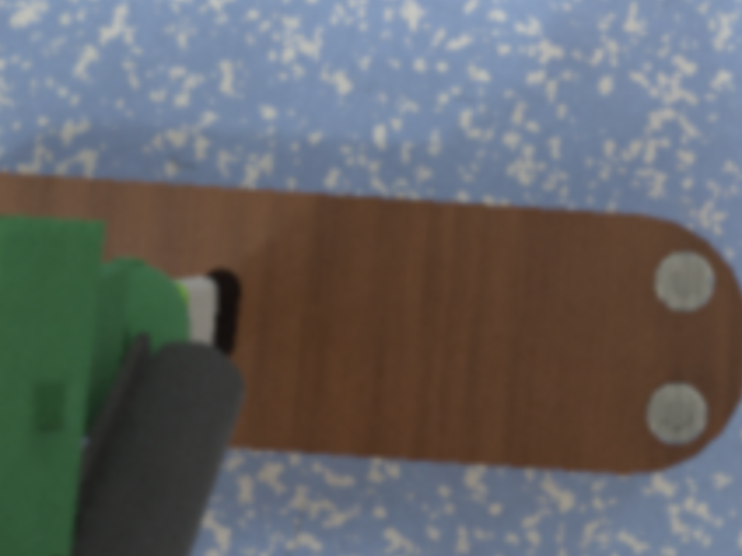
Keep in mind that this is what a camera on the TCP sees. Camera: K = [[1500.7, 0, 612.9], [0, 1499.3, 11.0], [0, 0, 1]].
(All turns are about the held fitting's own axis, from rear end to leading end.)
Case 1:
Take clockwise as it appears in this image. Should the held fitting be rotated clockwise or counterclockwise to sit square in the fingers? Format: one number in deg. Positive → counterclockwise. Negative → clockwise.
4

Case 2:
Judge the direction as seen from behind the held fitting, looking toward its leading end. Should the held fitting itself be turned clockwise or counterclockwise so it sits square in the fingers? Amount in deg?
4° counterclockwise
